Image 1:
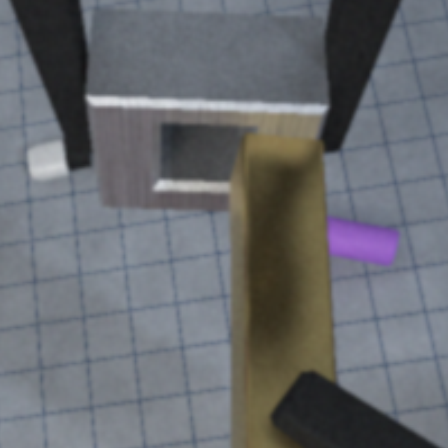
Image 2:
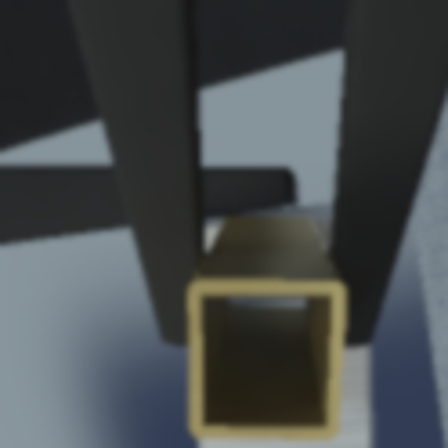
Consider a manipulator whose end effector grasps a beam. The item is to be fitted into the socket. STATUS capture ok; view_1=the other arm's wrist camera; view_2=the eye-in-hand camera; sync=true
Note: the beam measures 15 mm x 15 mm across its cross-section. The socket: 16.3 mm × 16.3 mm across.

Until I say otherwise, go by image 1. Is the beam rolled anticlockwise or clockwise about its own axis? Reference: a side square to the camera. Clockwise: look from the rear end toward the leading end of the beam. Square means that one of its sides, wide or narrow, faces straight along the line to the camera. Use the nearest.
clockwise
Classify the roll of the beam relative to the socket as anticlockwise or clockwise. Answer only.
clockwise
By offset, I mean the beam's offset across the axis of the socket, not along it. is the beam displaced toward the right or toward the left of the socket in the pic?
toward the right
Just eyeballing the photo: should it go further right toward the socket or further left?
It should go further left.
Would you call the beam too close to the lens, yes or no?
No
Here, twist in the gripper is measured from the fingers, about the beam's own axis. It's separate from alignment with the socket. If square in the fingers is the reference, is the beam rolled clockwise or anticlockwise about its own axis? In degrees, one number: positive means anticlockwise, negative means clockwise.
0
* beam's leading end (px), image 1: (274, 163)
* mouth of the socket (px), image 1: (202, 160)
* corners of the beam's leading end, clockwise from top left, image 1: (243, 132), (324, 140), (302, 191), (228, 185)
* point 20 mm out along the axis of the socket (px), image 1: (201, 251)
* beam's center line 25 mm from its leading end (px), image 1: (278, 279)
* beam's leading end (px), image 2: (267, 266)
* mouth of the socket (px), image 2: (272, 353)
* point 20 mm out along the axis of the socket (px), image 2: (272, 375)
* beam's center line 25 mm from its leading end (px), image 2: (267, 284)
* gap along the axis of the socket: 0 mm
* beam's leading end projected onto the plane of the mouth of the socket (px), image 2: (267, 266)
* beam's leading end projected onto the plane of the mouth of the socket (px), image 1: (274, 163)
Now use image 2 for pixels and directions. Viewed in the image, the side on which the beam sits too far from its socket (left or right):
Left
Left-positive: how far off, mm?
1 mm
